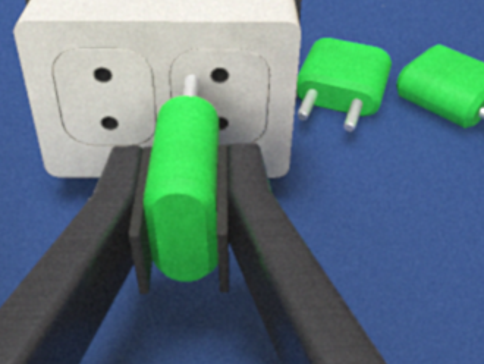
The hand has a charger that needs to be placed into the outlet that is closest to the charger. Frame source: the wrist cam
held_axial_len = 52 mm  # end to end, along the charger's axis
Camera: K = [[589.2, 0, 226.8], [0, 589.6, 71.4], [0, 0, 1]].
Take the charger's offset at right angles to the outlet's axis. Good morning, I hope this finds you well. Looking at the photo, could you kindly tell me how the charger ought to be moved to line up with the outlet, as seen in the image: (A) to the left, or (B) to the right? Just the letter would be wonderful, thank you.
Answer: B
